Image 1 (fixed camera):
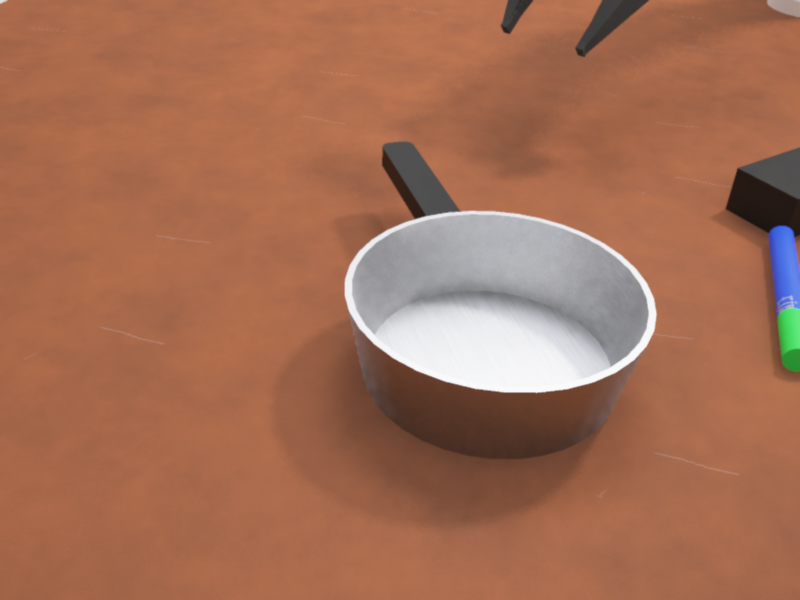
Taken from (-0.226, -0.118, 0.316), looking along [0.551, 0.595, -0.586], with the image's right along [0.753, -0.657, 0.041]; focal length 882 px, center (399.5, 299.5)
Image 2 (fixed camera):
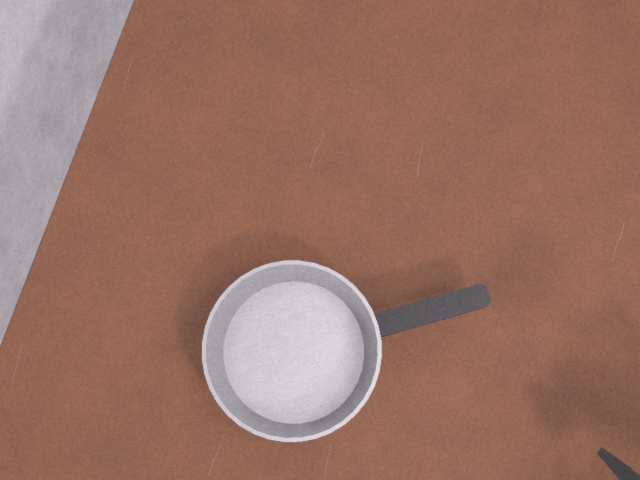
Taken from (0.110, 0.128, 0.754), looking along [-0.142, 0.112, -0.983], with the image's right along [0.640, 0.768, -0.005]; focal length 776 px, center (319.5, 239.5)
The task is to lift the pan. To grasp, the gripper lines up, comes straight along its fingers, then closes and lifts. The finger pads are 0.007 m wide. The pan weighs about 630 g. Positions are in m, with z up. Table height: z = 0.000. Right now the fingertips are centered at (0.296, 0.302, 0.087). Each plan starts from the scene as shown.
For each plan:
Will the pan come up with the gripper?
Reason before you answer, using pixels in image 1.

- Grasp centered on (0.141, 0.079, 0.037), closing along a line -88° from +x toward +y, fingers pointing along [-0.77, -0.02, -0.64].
Open fingertips: (602, 279) and (695, 330)
Their height above the table: 0.037 m
Way in: a finger hits the pan at (605, 253).
Answer: No.

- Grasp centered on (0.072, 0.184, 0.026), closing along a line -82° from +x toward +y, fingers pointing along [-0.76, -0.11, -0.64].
Open fingertips: (385, 259) and (466, 300)
Their height above the table: 0.026 m
Way in: a finger hits the pan at (422, 204).
Answer: No.
